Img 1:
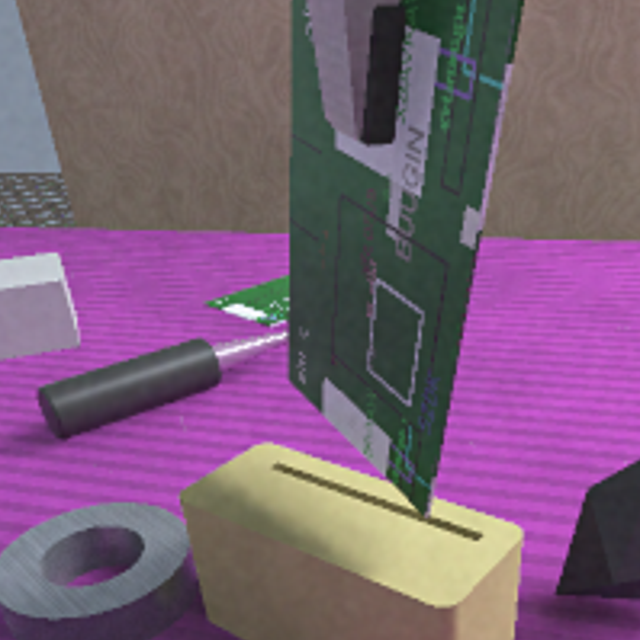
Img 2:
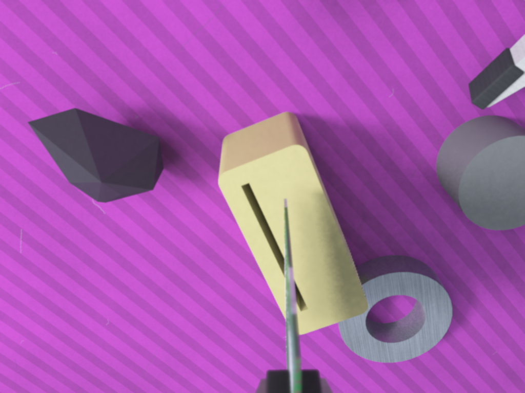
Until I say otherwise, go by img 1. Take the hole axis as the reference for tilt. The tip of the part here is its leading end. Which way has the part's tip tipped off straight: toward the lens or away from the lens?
Away from the lens, by 7.3°.
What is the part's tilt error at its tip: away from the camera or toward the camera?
The tip is off by 7.3° away from the camera.
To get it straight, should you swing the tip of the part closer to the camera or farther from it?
closer
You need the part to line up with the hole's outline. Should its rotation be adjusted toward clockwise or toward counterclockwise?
It should be adjusted toward counterclockwise.
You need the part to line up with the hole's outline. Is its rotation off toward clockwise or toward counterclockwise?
It's off toward clockwise.
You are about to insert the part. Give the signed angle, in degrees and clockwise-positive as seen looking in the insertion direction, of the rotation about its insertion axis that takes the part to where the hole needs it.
-21.0°
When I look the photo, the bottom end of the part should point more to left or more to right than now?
right
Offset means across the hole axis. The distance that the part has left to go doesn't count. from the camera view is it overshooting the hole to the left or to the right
to the left
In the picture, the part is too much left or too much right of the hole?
Too much left
